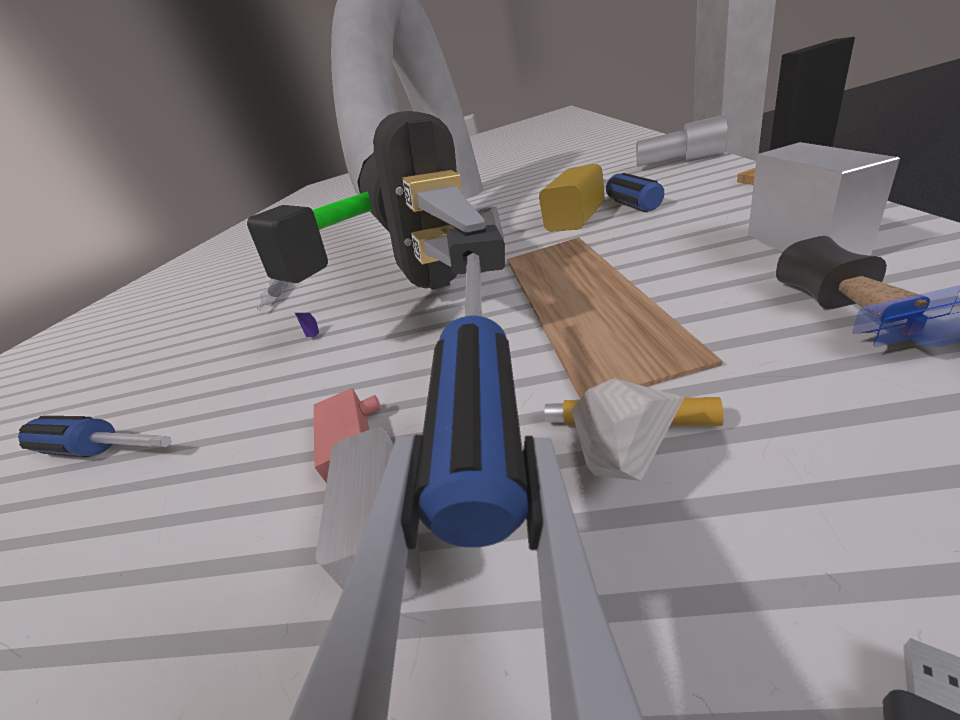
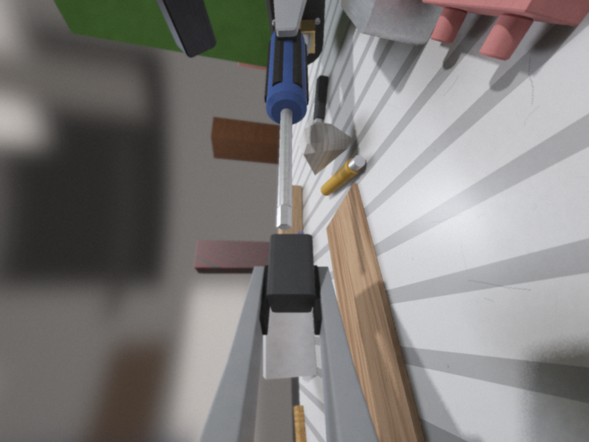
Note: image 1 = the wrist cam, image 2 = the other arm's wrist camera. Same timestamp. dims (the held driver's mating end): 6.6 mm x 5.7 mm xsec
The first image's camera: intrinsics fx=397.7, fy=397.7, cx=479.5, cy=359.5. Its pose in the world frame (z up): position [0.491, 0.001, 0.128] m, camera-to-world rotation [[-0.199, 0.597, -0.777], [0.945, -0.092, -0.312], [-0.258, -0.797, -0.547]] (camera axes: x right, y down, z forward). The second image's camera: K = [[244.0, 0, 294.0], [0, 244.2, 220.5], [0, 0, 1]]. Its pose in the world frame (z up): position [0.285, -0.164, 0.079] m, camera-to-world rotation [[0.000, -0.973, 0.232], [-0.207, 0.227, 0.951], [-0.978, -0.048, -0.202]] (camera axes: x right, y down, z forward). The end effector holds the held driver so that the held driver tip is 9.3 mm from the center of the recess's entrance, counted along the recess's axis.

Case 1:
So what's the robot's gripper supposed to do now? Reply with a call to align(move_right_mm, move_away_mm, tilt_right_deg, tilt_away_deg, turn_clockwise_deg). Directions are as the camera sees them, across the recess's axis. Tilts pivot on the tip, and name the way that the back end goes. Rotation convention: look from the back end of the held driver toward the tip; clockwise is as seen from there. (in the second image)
align(2.2, -1.5, 0, 7, -3)
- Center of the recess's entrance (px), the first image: [468, 256]
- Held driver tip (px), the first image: [473, 259]
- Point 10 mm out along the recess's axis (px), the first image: [470, 264]
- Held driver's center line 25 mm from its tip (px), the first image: [473, 281]
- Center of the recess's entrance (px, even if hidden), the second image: [289, 244]
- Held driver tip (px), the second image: [284, 227]
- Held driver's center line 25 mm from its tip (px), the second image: [285, 181]
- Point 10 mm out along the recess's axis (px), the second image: [289, 224]
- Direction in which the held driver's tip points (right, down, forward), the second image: [0.00, 0.90, -0.43]
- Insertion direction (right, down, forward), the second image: [0.00, 0.84, -0.54]
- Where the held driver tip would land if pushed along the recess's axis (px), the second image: [283, 246]
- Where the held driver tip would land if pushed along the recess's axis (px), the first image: [471, 252]
